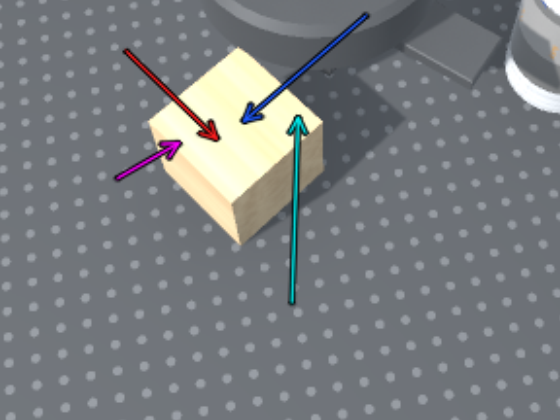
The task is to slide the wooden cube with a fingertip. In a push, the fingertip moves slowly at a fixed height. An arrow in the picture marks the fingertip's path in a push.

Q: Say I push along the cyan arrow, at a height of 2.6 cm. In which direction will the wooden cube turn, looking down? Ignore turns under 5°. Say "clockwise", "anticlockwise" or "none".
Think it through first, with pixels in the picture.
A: The push goes from (292, 302) to (298, 117).
In the picture, it goes mostly up.
The center of mass is at (240, 147). Projected to the push's height, it's at (239, 141).
The push's line passes right of the center of mass.
Pushing up, right of the center of mass, turns it counterclockwise.
Answer: anticlockwise
